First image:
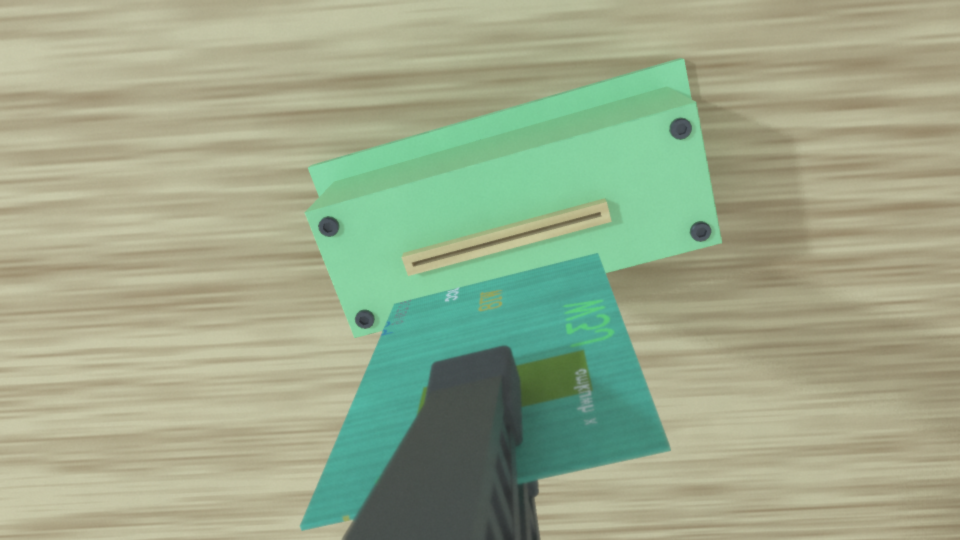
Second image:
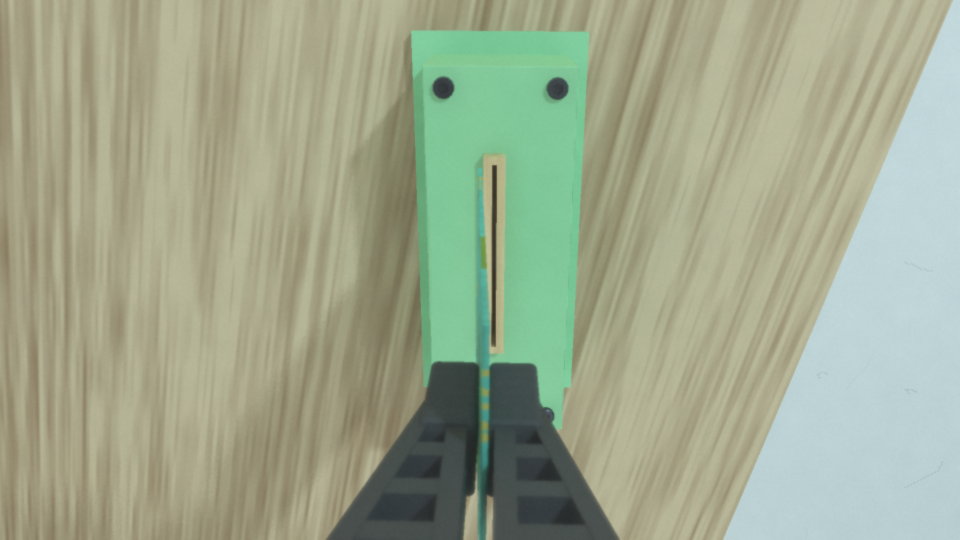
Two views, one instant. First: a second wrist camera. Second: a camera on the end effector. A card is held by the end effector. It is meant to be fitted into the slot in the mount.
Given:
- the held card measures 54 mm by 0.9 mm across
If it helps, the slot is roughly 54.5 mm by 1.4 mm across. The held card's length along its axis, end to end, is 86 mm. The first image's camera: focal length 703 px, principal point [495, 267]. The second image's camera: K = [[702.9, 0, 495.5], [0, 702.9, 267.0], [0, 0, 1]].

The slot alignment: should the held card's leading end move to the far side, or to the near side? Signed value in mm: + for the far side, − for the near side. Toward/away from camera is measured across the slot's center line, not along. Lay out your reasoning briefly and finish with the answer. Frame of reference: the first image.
The first image: tip at [494, 279], slot at [505, 239]
The second image: tip at [478, 271], slot at [493, 260]
Let g be the gap along the axis, d the offset away from the first image's camera, and s the offset to the right in the first image
s ≈ -2.5 mm
In the first image it looks 10.3 mm out along the axis: 0.32 g + 0.95 d + 0.02 s = 10.3
In the second image it looks 2.9 mm out along the axis: 0.35 g - 0.27 d + 0.89 s = 2.9
Solving: g = 18.3 mm, d = 4.7 mm
Answer: -4.7
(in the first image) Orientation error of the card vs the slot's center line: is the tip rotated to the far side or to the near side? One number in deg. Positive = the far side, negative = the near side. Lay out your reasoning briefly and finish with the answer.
Tip at [494, 279]
30 mm back along its center line: [491, 327]
If it were straight, that would be at [492, 331]
The difference has a component of 3.8 px to the near side
At about 4.19 px/mm, that's 3.8 / 4.19 = 0.9 mm
Its tail end leans asin(0.9 / 30) = 2° that way, so its tip points to the far side
Answer: 2
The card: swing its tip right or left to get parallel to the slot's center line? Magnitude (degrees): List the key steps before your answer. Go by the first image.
Tip at [494, 279]
30 mm back along its center line: [491, 327]
If it were straight, that would be at [492, 331]
The difference has a component of 1.4 px left
At about 4.63 px/mm, that's 1.4 / 4.63 = 0.3 mm
Its tail end leans asin(0.3 / 30) = 1° that way, so its tip points right
Answer: Left, 1°
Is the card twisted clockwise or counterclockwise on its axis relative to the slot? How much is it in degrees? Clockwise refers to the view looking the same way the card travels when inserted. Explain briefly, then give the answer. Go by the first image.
Across its tip, its midline runs from [399, 303] to [592, 255]
Matched to the slot, that would run from [400, 304] to [592, 254]
So it's rolled about 1° clockwise
Answer: Clockwise, 1°
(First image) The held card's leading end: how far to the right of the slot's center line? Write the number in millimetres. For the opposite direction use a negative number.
-2.5
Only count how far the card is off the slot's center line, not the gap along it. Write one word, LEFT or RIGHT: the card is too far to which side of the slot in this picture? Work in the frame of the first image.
LEFT
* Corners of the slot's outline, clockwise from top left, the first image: [414, 261], [597, 212], [598, 217], [416, 266]
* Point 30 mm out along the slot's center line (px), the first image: [505, 279]
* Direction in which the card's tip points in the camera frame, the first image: [0.02, -0.33, 0.94]
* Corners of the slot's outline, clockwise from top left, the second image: [491, 168], [497, 168], [495, 344], [491, 344]
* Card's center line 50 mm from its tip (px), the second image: [480, 369]
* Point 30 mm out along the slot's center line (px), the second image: [493, 304]
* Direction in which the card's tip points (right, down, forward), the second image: [-0.03, -0.36, 0.93]
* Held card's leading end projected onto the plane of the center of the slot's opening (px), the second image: [480, 247]
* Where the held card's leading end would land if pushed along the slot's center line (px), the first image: [495, 255]
